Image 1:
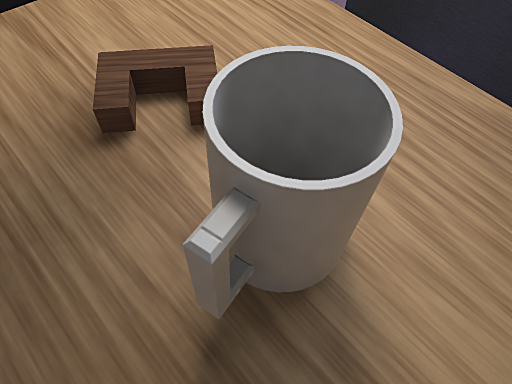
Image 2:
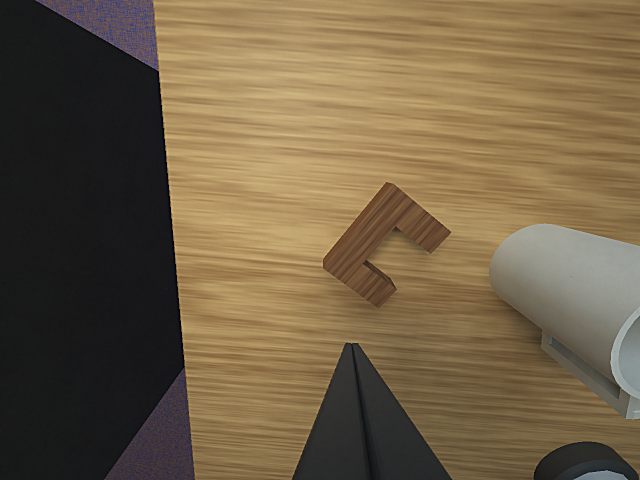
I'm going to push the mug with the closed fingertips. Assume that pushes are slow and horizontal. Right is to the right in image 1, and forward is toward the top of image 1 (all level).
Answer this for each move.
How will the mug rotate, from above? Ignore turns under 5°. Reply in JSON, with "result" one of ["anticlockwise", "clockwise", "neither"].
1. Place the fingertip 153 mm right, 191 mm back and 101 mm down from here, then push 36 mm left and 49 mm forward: {"result": "neither"}
